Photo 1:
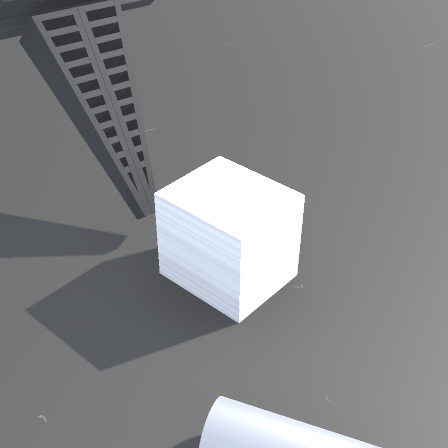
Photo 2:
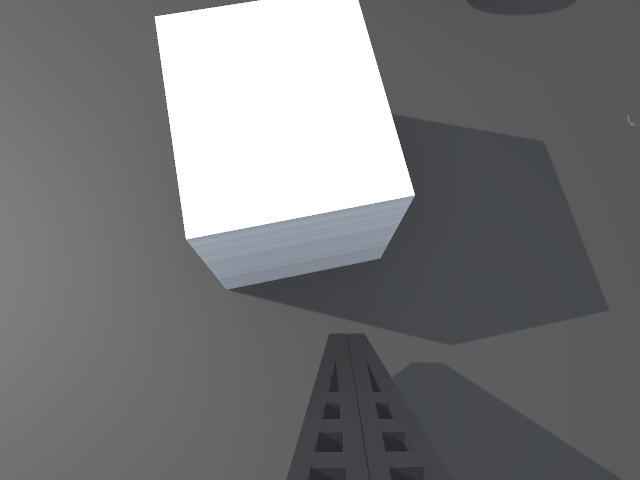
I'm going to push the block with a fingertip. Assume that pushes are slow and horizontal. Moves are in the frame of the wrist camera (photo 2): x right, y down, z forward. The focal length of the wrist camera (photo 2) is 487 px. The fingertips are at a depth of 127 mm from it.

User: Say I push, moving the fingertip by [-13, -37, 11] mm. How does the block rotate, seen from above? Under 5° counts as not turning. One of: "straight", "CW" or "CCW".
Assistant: straight

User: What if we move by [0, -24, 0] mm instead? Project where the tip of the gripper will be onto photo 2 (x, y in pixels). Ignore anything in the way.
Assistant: [346, 261]
